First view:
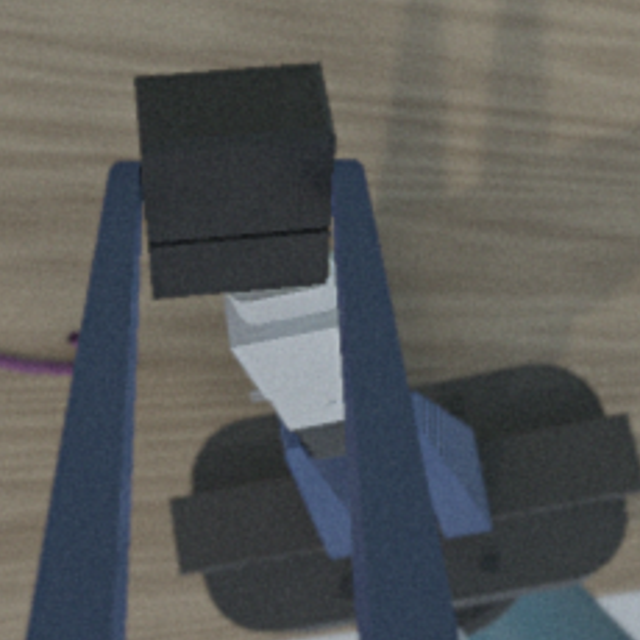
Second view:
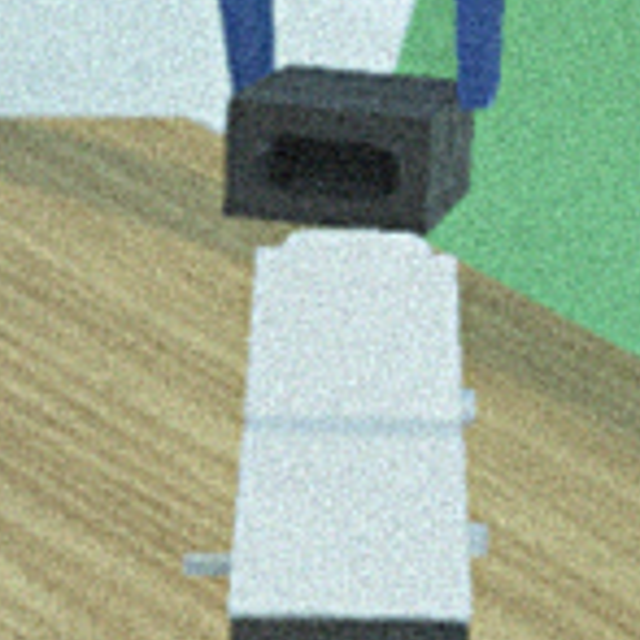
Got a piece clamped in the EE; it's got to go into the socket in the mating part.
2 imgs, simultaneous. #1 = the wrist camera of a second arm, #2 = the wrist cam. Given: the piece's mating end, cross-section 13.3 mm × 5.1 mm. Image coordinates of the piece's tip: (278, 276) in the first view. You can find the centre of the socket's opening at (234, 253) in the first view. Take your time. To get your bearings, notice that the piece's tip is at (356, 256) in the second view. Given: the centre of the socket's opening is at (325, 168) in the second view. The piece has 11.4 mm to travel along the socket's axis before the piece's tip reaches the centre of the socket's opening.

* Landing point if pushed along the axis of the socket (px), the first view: (280, 214)
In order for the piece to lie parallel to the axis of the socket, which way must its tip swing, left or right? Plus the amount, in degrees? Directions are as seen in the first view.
Right, 10.4°
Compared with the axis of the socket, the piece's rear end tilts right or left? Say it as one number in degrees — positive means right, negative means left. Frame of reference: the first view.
10.4
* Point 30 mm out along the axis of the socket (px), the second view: (236, 237)
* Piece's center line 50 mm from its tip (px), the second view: (350, 609)
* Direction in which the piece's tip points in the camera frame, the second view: [-0.03, -0.66, 0.75]
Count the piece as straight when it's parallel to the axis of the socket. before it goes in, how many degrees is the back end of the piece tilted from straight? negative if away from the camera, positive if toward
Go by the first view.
-17.5°
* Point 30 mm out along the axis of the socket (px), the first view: (236, 402)
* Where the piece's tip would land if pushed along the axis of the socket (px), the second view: (384, 230)
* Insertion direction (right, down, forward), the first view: [0.01, -0.66, -0.75]
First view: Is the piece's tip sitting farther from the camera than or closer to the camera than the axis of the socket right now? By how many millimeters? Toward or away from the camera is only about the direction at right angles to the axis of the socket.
Farther, 5.6 mm
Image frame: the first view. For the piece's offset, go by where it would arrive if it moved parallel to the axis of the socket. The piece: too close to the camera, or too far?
Too far
